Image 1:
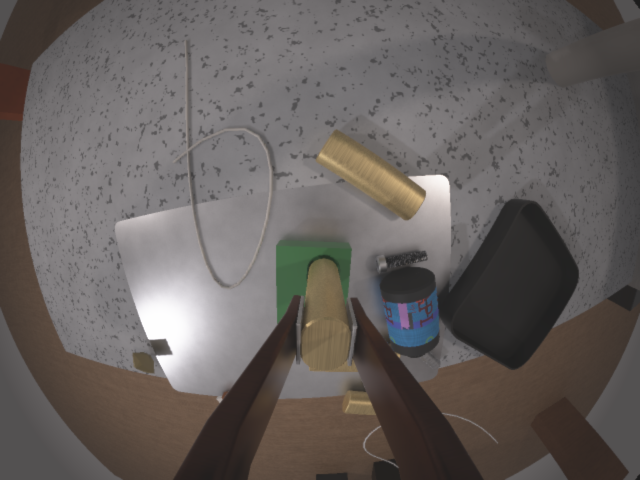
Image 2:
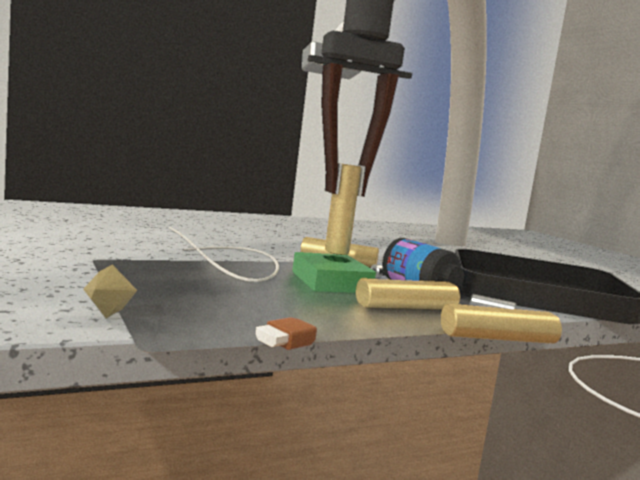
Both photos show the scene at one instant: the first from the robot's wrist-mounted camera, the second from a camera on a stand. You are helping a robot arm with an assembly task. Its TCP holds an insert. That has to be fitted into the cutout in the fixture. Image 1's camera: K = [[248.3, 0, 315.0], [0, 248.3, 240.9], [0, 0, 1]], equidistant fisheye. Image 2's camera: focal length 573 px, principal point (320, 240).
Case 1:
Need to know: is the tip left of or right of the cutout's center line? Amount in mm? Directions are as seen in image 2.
0.6 mm left
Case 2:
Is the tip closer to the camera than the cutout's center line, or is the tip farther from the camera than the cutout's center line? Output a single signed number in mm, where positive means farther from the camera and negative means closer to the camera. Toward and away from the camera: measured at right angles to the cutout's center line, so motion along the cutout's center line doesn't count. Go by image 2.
+0.7
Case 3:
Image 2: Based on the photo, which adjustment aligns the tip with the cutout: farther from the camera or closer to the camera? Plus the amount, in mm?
0.7 mm closer
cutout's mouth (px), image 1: (323, 275)
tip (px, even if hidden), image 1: (323, 277)
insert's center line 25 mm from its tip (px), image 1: (323, 290)
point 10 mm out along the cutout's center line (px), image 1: (323, 279)
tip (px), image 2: (336, 251)
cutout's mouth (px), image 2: (336, 258)
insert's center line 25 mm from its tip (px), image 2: (340, 228)
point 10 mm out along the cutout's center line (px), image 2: (337, 249)
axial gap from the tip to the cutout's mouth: 7.2 mm
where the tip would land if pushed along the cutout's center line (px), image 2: (336, 258)
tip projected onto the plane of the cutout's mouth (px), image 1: (323, 274)
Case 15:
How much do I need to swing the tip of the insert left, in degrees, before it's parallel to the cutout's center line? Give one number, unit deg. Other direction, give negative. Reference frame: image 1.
0
